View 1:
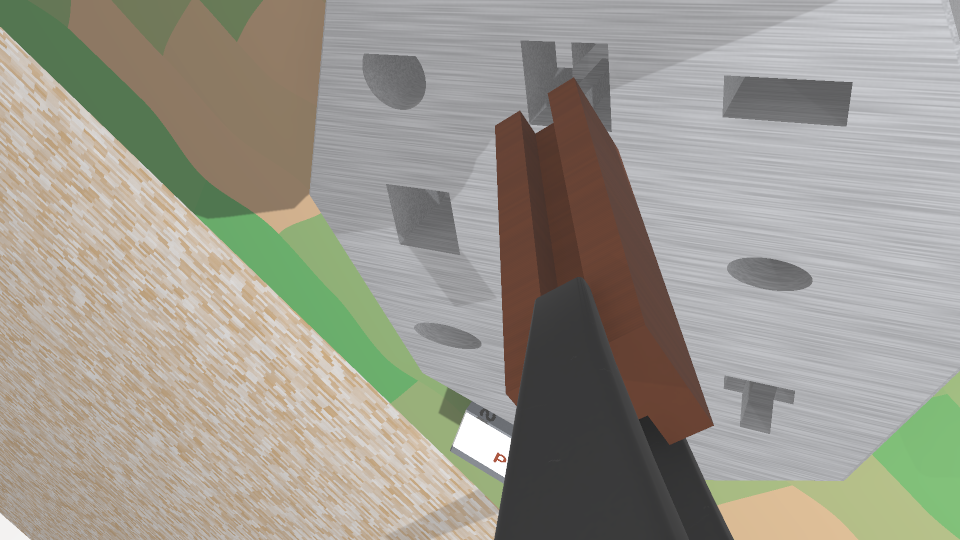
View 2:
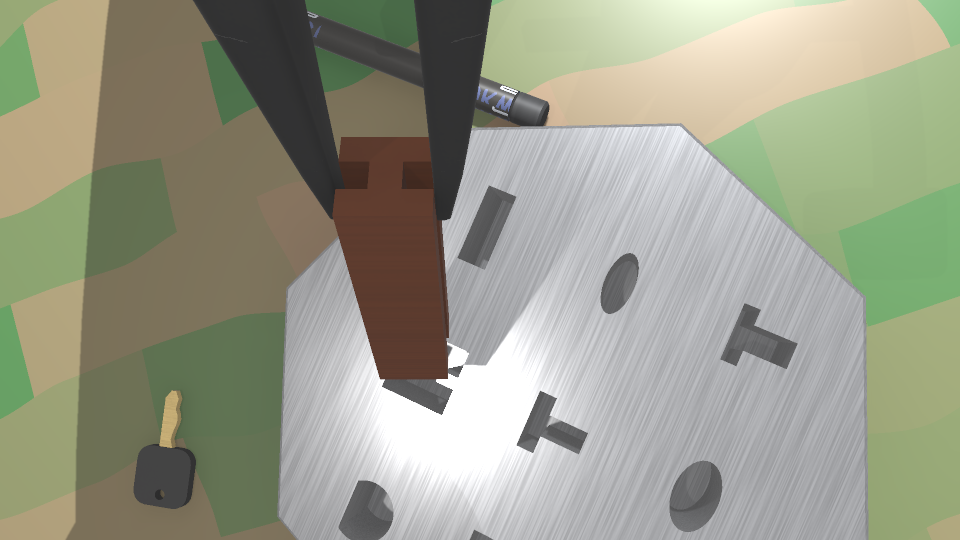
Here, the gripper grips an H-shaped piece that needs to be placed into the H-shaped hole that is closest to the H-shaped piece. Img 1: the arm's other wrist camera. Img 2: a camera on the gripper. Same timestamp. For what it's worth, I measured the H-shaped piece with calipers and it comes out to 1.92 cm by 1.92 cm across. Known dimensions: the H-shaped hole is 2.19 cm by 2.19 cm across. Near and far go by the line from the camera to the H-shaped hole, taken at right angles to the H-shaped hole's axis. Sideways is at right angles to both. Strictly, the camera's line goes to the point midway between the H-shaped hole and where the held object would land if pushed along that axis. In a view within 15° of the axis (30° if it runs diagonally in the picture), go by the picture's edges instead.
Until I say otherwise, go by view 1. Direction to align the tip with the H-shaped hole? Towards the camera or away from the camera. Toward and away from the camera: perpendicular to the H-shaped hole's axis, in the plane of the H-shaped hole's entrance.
away
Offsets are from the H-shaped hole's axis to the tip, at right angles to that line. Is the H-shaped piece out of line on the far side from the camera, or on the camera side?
On the camera side, 5.4 mm.
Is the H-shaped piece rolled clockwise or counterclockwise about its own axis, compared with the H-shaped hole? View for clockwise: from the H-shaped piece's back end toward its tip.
counterclockwise
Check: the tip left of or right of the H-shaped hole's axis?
right
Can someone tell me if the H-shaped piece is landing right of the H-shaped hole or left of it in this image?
It's landing right of it.
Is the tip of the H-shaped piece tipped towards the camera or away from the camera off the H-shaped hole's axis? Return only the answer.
away
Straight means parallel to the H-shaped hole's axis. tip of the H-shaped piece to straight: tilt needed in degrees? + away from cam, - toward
-20.4°
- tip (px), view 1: (557, 137)
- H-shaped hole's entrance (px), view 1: (566, 86)
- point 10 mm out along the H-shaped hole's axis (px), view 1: (550, 103)
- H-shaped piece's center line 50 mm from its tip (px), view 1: (582, 265)
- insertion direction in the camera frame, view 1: [0.45, -0.56, 0.70]
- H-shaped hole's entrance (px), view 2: (425, 369)
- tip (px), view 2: (415, 348)
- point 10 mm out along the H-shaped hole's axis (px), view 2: (417, 371)
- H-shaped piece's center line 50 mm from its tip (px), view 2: (400, 260)
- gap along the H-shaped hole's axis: 25.7 mm
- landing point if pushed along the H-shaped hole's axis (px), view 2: (435, 346)
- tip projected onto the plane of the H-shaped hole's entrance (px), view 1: (598, 89)
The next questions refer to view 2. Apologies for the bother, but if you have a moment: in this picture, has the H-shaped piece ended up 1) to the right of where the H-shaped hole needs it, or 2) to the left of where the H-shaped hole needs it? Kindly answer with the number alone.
1
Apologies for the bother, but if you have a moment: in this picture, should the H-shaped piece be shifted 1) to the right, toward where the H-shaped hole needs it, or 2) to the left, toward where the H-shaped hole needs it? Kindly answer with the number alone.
2
